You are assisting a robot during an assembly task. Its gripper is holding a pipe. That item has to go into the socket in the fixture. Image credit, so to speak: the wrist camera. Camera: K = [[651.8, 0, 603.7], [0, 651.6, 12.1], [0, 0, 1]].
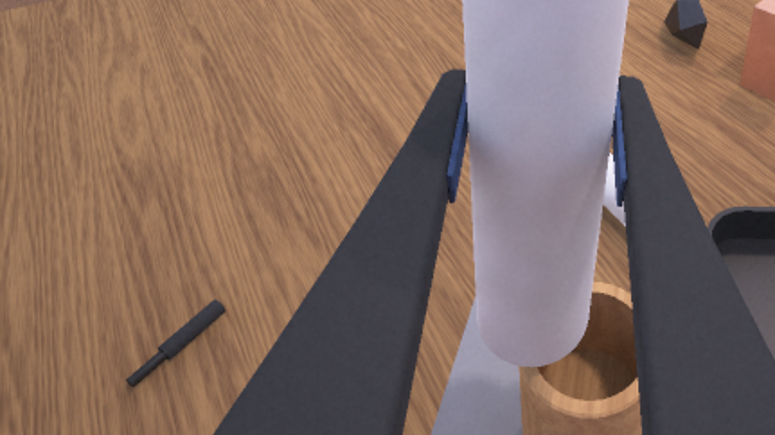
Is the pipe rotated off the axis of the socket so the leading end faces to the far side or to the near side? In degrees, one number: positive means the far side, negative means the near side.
3
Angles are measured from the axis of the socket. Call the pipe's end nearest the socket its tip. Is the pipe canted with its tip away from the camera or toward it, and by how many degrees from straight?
Tip away from the camera, 3°
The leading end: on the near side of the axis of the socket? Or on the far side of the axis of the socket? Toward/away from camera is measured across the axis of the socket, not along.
Far side
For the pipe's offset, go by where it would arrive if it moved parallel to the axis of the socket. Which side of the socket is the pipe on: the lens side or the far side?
the far side
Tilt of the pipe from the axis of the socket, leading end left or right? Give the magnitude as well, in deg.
Left, 3 deg
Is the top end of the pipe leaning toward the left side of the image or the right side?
Right side
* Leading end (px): (533, 310)
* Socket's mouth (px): (590, 342)
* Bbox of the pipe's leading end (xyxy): [477, 262, 588, 366]
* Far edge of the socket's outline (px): (588, 291)
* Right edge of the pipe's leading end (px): (588, 310)
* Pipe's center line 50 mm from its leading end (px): (542, 98)
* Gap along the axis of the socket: 3 mm
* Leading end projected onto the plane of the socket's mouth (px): (533, 322)
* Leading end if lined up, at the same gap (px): (590, 330)
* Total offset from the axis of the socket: 11 mm
